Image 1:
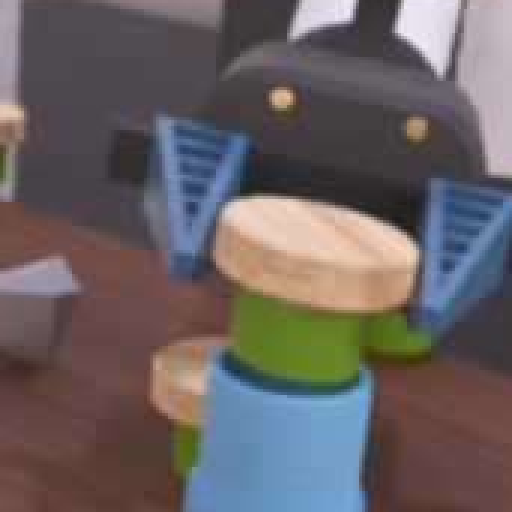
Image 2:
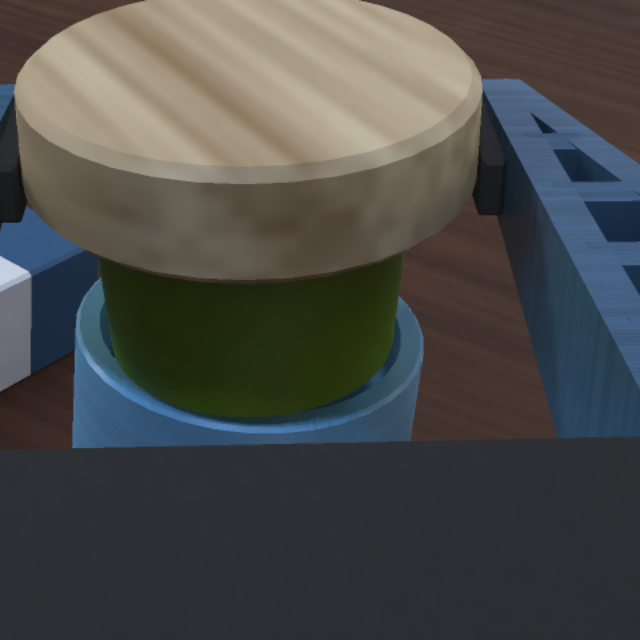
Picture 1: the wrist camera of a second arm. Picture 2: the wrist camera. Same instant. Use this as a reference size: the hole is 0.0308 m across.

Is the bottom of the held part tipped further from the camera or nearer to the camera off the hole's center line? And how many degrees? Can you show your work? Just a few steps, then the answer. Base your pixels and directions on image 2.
If it were straight, the held part would be seen about 57° from end-on
It's seen about 56° from end-on
Its rear end leans 57 - 56 = 1° nearer to the camera, so its bottom points further from the camera
=> 1° further
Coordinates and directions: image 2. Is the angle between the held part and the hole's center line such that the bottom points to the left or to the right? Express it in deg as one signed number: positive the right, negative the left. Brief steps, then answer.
Bottom at (252, 330)
20 mm back along its center line: (250, 150)
If it were straight, that would be at (269, 150)
The difference has a component of 18.4 px to the left
At about 10.73 px/mm, that's 18.4 / 10.73 = 1.7 mm
Its rear end leans asin(1.7 / 20) = 5° that way, so its bottom points to the right
=> 5
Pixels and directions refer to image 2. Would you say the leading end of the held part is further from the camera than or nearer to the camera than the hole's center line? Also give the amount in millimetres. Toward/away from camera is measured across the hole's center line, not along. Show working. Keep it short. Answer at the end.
Image 2: bottom at (252, 330), hole at (251, 322)
Image 1: bottom at (292, 356), hole at (290, 368)
Let g be the gap along the axis, d the offset away from image 2's camera, and s the offset to the right in image 2
s ≈ 0.2 mm
In image 2 it looks -0.8 mm out along the axis: 0.84 g + 0.54 d = -0.8
In image 1 it looks 2.6 mm out along the axis: 0.93 g - 0.35 d + 0.04 s = 2.6
Solving: g = 1.4 mm, d = -3.7 mm
=> 3.7 mm nearer
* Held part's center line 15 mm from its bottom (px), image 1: (307, 290)
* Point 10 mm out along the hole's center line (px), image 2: (259, 236)
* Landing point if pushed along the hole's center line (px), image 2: (251, 342)
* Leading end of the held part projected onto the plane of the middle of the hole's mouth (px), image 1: (292, 362)
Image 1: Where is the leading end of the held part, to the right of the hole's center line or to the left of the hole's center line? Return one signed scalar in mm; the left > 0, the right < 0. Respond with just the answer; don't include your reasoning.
-0.2
